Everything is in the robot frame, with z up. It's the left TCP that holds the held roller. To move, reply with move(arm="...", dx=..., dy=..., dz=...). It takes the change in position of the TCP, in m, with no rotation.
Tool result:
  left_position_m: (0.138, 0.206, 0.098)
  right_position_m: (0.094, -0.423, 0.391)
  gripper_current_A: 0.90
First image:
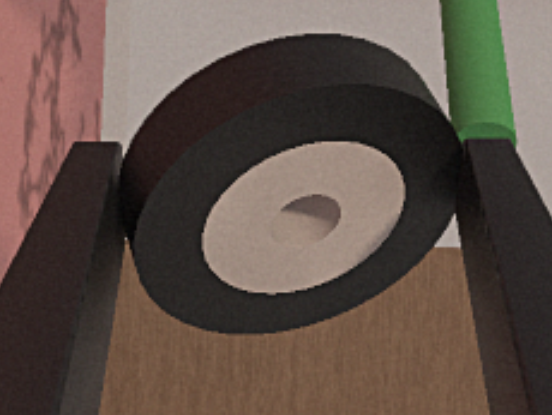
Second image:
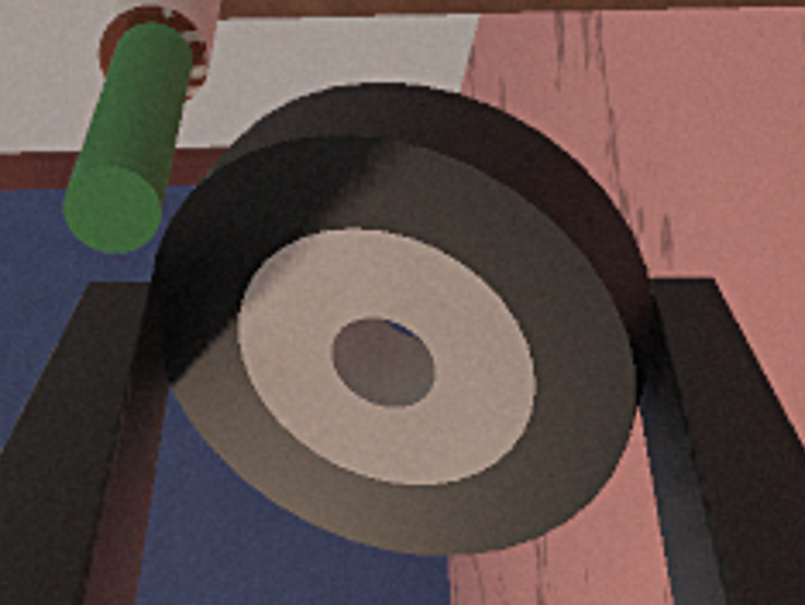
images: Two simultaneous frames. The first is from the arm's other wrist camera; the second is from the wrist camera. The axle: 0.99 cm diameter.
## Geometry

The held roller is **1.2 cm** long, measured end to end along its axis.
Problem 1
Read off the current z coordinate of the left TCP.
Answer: 0.098 m
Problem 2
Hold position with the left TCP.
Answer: move(arm="left", dx=0.000, dy=0.000, dz=0.000)
